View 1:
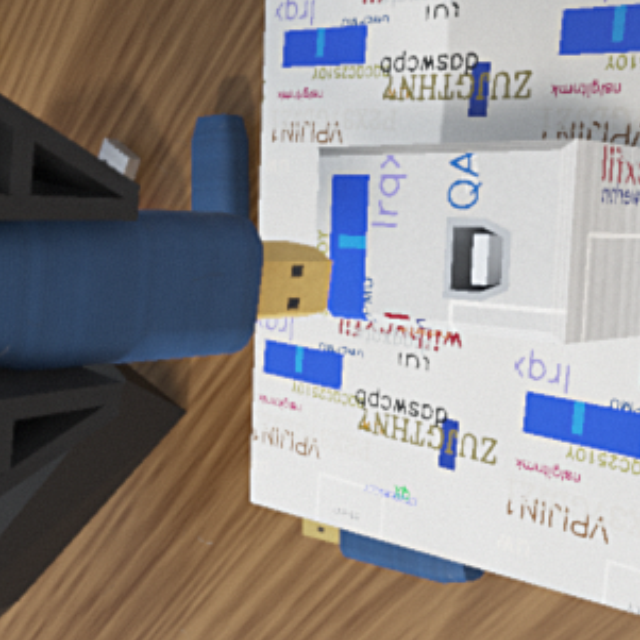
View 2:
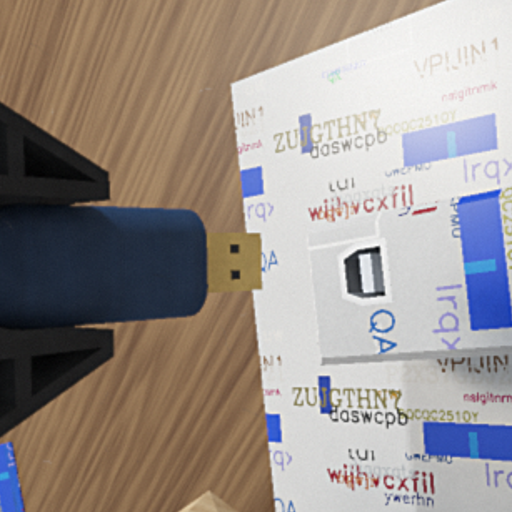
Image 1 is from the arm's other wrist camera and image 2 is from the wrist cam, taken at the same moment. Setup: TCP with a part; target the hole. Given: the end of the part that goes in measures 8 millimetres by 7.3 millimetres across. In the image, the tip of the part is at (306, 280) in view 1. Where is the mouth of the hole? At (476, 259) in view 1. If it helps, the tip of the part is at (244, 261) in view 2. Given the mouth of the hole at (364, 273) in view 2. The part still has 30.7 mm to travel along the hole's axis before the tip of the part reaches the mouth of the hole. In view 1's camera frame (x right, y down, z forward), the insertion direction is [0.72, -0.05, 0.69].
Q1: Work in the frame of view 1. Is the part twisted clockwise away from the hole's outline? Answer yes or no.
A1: Yes

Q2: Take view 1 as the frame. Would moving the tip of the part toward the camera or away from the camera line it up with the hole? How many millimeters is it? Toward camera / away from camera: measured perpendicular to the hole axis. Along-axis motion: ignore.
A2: toward, 2 mm

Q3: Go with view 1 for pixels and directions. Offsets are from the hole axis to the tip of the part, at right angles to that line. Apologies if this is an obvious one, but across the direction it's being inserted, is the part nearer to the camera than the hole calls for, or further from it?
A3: further
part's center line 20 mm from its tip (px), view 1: (169, 283)
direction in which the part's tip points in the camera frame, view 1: [0.72, -0.05, 0.69]
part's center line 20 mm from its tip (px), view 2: (136, 264)
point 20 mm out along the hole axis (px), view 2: (286, 276)
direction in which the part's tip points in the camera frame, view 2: [0.72, -0.05, 0.69]
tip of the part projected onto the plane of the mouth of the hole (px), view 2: (369, 258)
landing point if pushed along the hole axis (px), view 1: (466, 276)
